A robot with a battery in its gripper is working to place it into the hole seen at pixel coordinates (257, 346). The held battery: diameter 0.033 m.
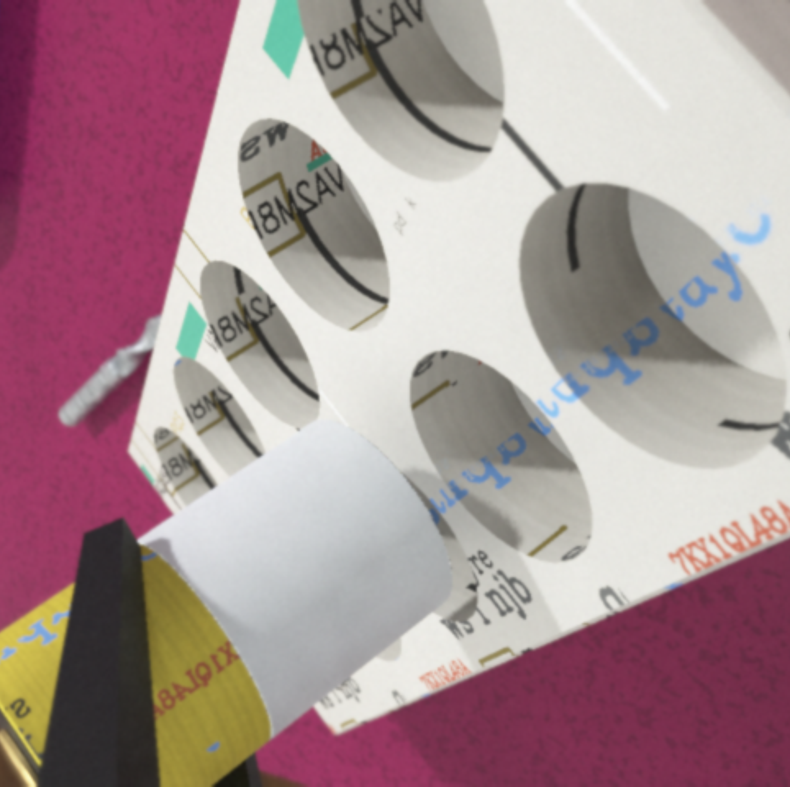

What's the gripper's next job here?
Shift the battery 32.7 mm toward the top of the picture and 24.2 mm further from the camera. Then guide it straight in.

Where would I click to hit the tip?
[376, 512]

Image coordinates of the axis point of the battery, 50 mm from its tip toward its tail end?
[98, 714]

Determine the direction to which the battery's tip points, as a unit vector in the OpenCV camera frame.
[0.79, -0.51, 0.35]

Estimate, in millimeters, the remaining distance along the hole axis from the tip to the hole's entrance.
9.1 mm

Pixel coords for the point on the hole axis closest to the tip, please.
[215, 372]

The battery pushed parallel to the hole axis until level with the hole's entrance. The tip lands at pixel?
[421, 479]

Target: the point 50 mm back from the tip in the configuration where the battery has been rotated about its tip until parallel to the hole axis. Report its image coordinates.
[98, 714]
